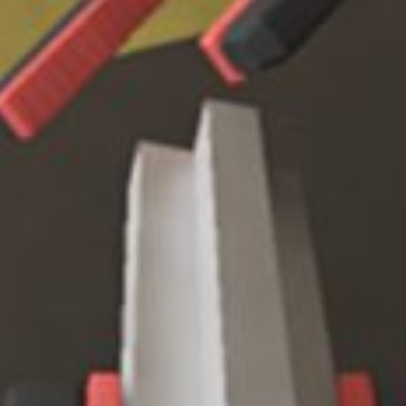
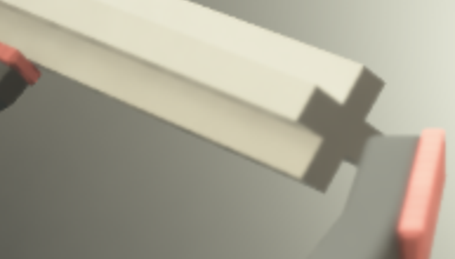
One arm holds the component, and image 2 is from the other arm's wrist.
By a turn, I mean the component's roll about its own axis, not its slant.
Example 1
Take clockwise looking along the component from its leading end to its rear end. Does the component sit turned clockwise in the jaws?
no
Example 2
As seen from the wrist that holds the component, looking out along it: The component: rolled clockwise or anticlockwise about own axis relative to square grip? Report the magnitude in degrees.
clockwise, 11.6°
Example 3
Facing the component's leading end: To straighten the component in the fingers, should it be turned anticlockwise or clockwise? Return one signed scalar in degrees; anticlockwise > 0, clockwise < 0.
-11.6
